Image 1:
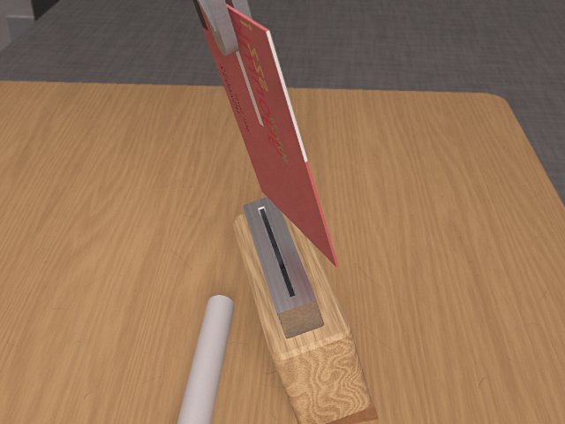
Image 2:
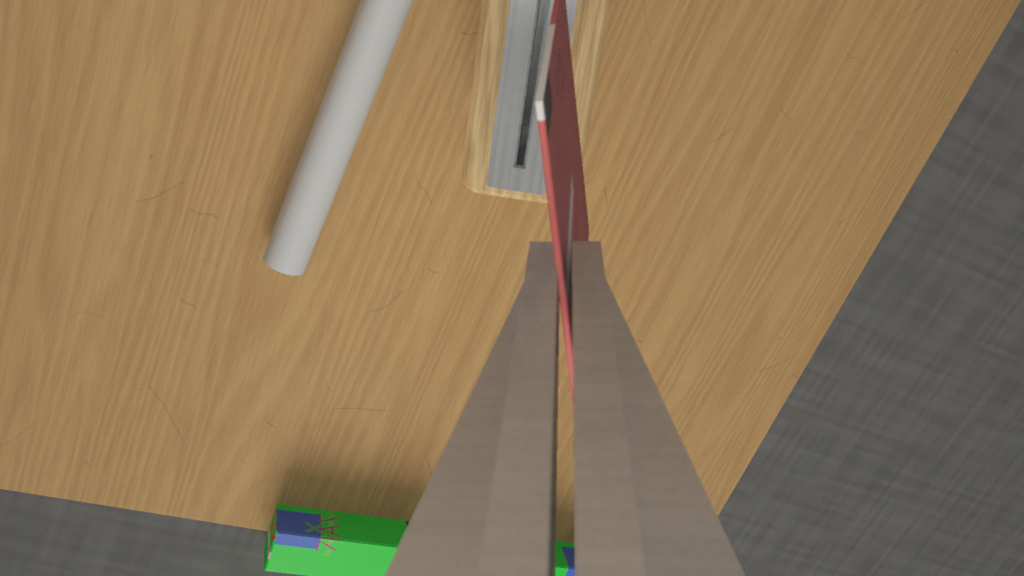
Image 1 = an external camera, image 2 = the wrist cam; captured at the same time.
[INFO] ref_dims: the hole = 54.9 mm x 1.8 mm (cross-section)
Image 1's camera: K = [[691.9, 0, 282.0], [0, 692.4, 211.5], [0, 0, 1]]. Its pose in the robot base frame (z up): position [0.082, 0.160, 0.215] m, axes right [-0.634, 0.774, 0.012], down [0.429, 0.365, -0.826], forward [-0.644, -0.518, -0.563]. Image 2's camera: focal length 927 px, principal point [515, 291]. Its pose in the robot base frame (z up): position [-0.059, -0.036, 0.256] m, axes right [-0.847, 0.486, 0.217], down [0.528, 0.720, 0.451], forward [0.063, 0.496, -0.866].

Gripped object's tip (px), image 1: [297, 226]
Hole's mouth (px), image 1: [275, 247]
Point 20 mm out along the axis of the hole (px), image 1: [261, 206]
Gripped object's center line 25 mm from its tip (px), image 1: [279, 172]
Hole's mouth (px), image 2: [537, 47]
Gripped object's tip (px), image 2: [574, 108]
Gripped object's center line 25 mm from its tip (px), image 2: [572, 148]
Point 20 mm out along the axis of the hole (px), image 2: [533, 65]
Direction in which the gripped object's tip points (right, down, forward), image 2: [0.07, -0.47, 0.88]
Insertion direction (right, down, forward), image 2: [0.05, -0.43, 0.90]
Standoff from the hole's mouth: 13.2 mm
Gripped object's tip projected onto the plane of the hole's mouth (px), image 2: [574, 93]
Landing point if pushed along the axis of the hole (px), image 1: [305, 253]
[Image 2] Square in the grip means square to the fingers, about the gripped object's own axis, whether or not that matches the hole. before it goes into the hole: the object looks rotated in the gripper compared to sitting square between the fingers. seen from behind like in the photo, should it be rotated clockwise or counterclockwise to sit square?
clockwise
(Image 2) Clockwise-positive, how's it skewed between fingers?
-5°
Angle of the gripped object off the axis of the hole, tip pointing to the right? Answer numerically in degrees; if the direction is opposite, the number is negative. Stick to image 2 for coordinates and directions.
+1
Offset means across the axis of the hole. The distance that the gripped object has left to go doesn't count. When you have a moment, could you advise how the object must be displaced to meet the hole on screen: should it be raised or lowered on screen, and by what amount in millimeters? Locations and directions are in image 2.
Raised, 10.2 mm
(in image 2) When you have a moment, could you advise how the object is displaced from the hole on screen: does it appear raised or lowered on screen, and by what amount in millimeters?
Lowered, 10.2 mm
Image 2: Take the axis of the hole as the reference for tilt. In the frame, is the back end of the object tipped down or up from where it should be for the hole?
down
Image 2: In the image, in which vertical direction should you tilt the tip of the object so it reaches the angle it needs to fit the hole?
Down
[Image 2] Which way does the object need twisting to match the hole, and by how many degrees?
Clockwise, 15°
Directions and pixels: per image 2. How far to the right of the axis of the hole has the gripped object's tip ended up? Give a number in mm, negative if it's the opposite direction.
+8.5
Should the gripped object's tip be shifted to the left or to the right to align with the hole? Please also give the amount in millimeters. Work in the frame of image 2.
8.5 mm left
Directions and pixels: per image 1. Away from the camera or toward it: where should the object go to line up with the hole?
Away from it
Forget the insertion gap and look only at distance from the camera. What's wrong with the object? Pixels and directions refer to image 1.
Too close to the camera.
